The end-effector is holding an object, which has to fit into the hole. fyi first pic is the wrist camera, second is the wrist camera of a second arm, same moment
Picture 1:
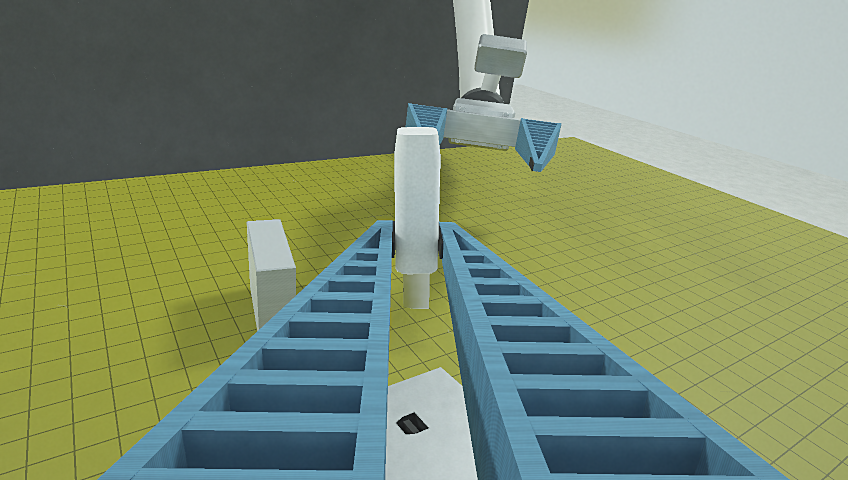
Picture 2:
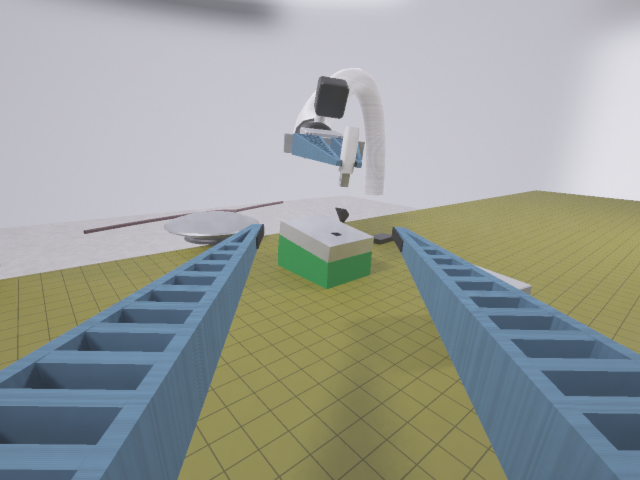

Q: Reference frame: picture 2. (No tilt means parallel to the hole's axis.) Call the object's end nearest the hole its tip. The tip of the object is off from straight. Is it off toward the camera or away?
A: toward
